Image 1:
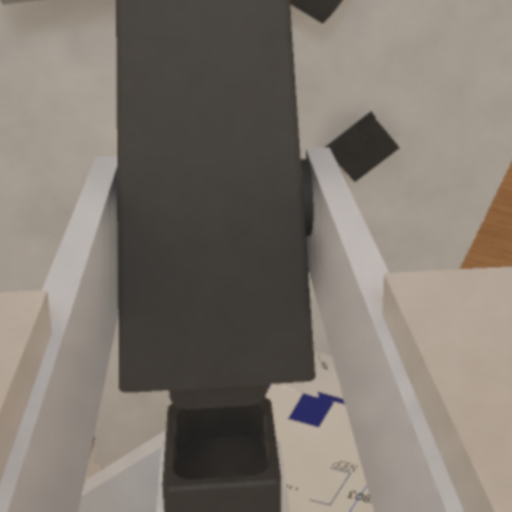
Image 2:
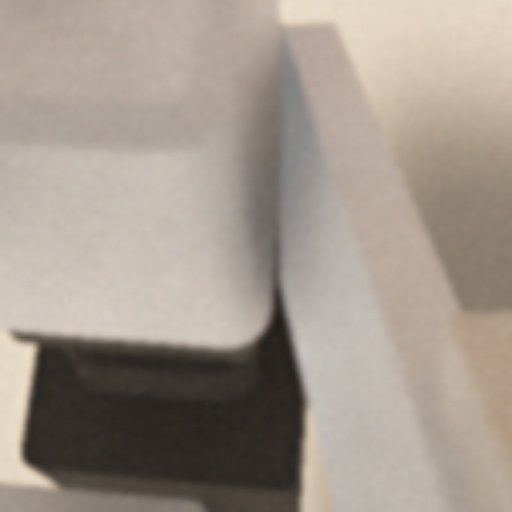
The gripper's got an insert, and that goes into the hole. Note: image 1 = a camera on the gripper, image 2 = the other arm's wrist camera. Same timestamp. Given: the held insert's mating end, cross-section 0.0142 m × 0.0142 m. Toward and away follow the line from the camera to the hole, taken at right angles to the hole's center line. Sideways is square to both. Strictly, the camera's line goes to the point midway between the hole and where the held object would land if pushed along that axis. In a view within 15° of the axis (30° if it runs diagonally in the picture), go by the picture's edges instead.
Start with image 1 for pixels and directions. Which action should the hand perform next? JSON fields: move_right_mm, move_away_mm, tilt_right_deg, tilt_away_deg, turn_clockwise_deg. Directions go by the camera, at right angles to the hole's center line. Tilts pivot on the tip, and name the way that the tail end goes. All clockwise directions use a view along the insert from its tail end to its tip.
{"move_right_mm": 0.0, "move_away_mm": 0.0, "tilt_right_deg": 0, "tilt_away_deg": 0, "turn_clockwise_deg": 0}
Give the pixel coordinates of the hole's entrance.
(220,438)
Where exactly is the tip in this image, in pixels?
(218,374)
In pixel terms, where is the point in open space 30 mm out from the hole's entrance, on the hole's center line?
(214,264)
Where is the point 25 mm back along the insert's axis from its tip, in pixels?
(212,222)
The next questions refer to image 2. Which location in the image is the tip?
(164,280)
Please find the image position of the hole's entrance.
(144,229)
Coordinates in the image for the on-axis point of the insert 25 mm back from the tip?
(196,366)
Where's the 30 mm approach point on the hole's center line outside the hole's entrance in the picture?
(189,345)
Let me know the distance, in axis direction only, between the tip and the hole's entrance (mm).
11.6 mm
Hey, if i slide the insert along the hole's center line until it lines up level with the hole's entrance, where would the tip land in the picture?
(144,229)
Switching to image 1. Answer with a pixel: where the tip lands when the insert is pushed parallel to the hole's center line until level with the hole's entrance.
(220,438)
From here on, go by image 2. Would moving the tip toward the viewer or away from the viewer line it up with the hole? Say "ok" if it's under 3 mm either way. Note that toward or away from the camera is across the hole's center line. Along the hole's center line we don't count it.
ok
